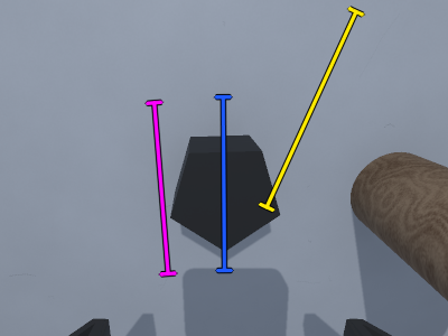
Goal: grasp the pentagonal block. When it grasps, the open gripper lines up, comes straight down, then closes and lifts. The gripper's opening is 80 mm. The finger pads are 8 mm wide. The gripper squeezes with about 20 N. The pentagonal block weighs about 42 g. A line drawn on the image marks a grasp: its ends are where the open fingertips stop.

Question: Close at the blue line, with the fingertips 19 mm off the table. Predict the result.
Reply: It's held firmly, and lifts cleanly.
